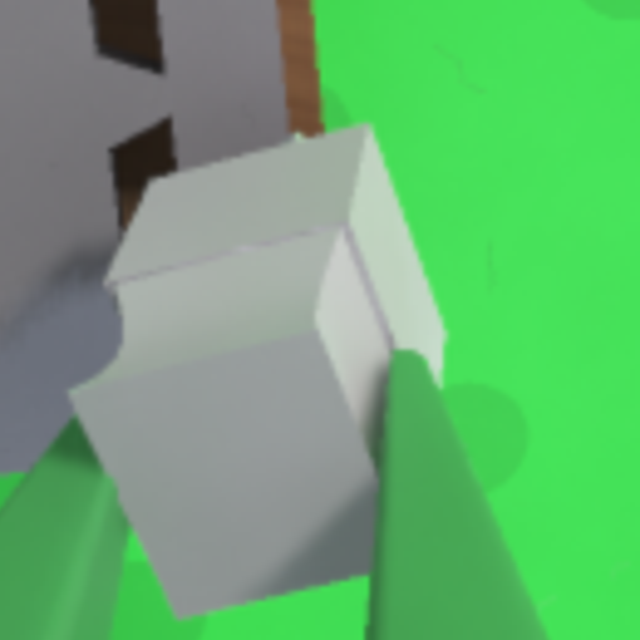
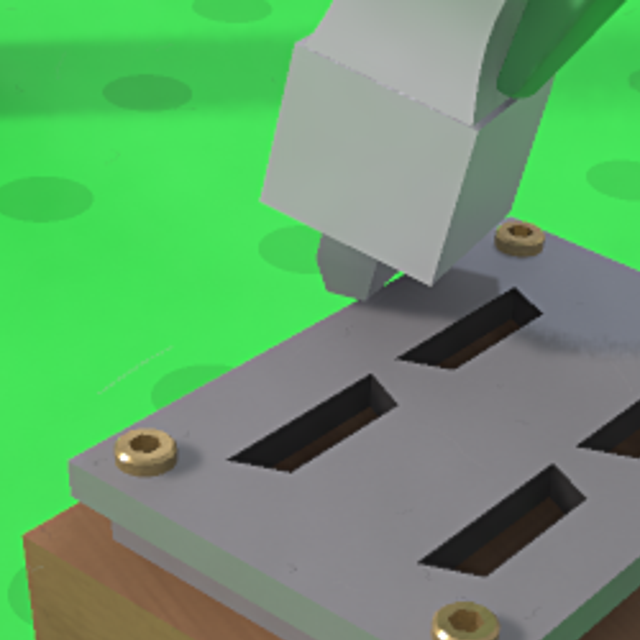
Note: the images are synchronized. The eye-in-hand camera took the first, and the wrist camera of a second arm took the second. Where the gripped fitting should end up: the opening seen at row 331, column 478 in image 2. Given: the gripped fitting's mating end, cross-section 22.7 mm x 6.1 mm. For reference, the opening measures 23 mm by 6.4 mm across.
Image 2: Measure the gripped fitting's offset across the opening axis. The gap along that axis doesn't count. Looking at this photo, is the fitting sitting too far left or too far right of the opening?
It's sitting too far left.
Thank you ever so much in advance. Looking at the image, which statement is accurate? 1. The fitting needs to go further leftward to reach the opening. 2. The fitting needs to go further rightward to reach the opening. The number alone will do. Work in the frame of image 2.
2
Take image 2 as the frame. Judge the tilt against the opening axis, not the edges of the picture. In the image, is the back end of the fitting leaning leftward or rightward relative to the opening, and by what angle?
Rightward, 12°
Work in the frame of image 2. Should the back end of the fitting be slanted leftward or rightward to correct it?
It should be slanted leftward.
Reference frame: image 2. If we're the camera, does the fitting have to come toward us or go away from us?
toward us
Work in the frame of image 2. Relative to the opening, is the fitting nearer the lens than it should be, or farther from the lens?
Farther
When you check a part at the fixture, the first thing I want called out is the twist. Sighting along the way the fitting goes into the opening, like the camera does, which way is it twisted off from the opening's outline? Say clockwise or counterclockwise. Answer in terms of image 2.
counterclockwise
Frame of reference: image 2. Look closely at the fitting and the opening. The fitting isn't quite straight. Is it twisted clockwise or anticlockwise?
anticlockwise
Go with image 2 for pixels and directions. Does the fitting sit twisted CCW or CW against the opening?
It sits twisted 14° CCW.
